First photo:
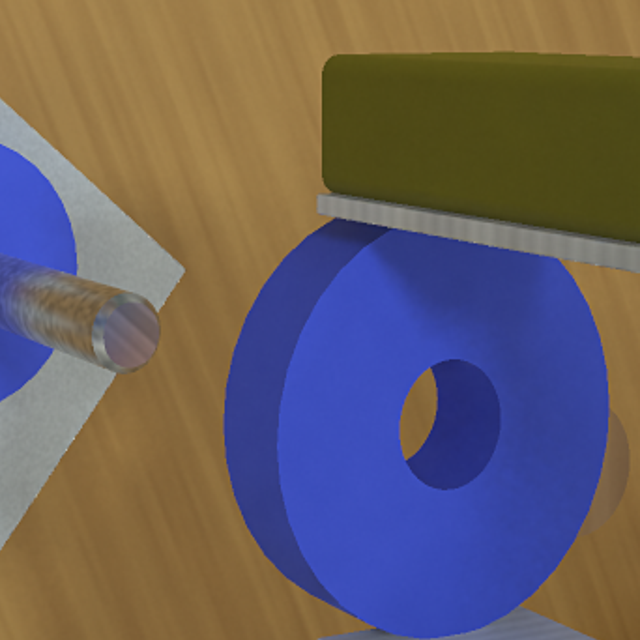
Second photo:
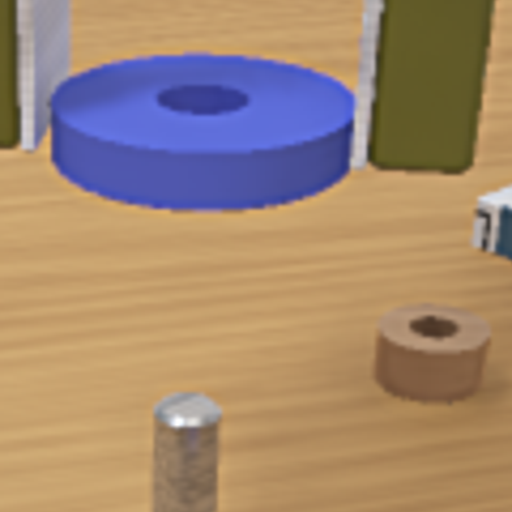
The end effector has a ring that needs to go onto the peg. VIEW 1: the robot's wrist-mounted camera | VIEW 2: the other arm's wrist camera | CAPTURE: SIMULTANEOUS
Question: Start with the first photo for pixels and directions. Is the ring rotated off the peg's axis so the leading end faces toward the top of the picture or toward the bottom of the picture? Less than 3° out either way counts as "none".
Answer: none

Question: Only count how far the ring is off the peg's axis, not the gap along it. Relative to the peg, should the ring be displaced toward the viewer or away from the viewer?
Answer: Toward the viewer

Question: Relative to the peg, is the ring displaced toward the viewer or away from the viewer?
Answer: Away from the viewer

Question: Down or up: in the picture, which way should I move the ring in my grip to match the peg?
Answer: down

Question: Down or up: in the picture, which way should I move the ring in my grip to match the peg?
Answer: down
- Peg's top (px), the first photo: [131, 334]
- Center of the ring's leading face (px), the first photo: [388, 404]
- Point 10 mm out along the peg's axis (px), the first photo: [189, 354]
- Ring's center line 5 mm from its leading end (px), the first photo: [432, 418]
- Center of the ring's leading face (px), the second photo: [201, 156]
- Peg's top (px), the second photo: [187, 405]
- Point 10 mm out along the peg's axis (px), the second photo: [189, 335]
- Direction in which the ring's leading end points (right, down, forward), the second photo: [0.01, 0.82, 0.57]
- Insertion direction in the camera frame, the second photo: [0.01, 0.82, 0.57]
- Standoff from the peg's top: 31.8 mm
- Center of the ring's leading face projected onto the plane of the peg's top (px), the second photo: [193, 387]
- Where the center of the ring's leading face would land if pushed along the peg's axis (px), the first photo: [169, 332]
